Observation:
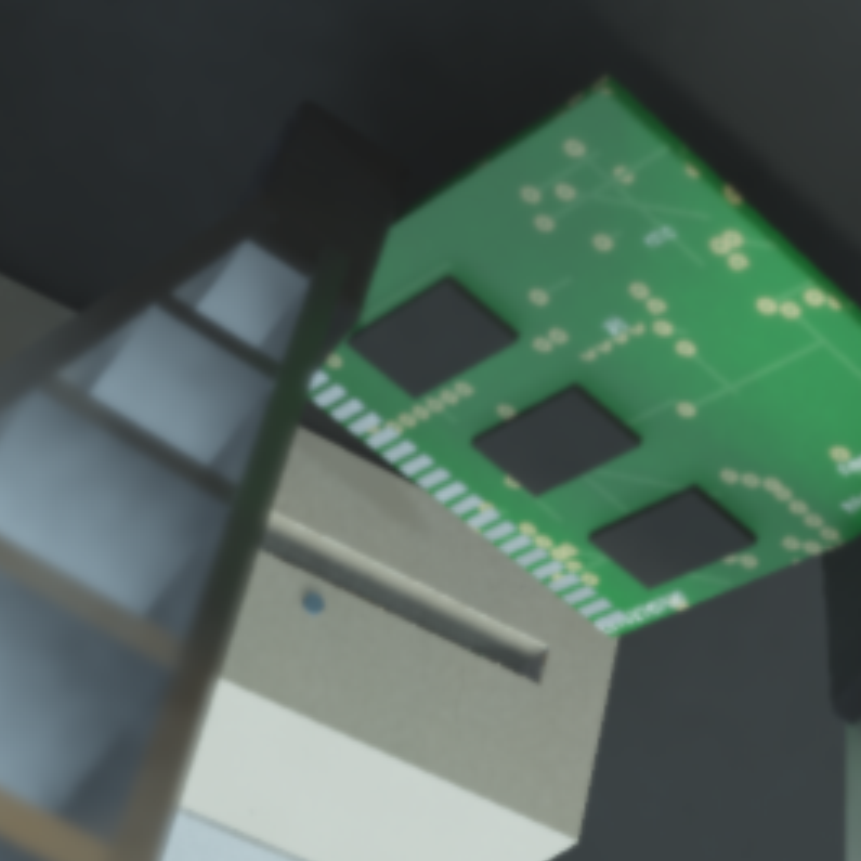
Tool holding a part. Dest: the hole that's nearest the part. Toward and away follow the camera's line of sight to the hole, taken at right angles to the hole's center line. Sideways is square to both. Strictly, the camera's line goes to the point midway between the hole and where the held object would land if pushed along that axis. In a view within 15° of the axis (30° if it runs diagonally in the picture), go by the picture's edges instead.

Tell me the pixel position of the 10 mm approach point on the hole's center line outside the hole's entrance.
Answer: (377, 514)
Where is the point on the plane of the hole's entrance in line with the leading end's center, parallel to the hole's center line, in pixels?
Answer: (342, 566)
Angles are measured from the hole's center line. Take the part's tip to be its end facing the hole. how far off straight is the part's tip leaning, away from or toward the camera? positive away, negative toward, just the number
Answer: -1.6°
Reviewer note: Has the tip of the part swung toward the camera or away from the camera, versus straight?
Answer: The tip has swung 1.6° toward the camera.
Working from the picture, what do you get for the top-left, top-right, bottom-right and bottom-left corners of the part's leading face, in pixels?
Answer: (238, 324), (612, 622), (607, 636), (230, 337)
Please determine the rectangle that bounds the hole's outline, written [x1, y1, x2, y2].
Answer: [83, 427, 547, 682]
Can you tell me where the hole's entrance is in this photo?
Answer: (327, 559)
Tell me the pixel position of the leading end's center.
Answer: (430, 486)
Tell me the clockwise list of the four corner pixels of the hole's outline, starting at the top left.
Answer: (99, 427), (547, 647), (539, 682), (83, 462)
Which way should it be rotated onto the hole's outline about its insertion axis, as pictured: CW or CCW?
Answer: CCW
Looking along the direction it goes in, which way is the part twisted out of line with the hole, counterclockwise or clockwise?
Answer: It's twisted 6.2° clockwise out of line.
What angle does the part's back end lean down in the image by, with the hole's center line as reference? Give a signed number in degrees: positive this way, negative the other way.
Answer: 9.7
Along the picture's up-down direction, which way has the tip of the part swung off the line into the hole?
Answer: Upward
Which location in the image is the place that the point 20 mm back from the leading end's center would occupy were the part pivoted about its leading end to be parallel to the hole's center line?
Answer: (548, 381)
